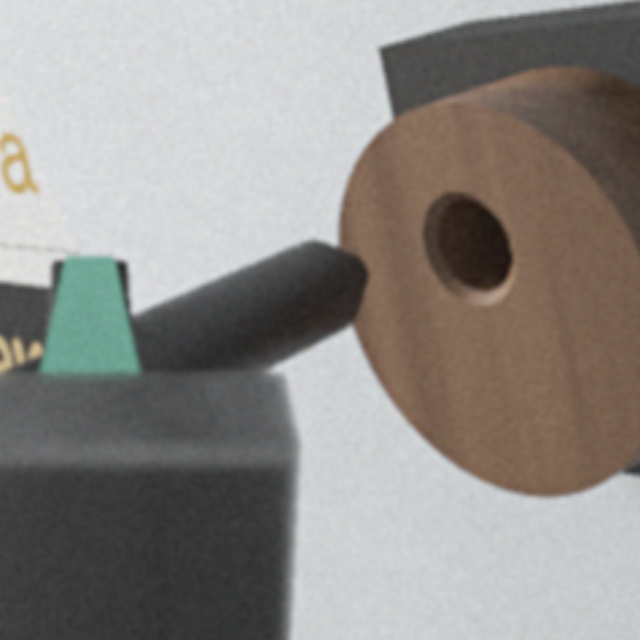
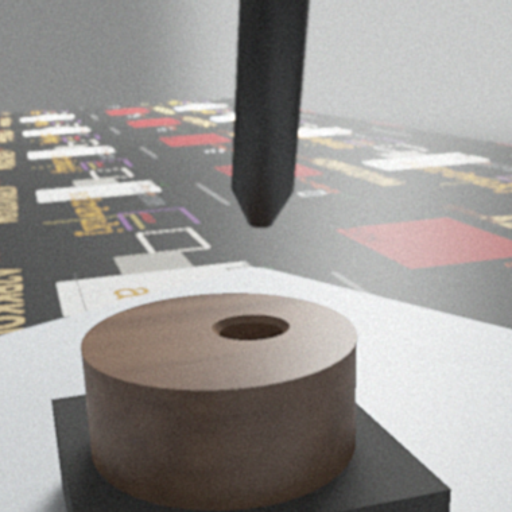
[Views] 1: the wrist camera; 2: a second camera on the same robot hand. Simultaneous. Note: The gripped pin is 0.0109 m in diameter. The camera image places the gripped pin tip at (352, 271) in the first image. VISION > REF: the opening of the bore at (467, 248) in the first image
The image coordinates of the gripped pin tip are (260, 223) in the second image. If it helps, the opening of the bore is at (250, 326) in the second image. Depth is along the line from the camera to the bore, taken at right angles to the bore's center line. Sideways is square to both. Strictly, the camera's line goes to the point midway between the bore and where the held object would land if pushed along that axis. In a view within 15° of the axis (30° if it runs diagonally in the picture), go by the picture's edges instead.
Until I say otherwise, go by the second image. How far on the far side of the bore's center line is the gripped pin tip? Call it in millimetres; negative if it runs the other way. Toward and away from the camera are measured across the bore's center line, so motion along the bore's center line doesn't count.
1.2

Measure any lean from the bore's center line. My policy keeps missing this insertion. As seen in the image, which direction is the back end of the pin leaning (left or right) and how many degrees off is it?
Right, 5 degrees

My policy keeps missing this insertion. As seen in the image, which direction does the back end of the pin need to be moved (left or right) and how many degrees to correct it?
Left, 5 degrees

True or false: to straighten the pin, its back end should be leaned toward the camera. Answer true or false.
false

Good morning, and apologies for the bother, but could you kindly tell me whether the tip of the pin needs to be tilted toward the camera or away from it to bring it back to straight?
Toward
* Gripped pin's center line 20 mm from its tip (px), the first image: (248, 321)
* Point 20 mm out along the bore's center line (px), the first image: (352, 296)
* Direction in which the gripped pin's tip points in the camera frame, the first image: [0.67, -0.16, 0.72]
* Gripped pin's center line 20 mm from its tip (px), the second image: (267, 108)
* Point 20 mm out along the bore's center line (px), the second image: (247, 218)
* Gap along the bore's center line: 18.7 mm
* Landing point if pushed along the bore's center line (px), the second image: (262, 324)
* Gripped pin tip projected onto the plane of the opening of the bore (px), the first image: (460, 228)
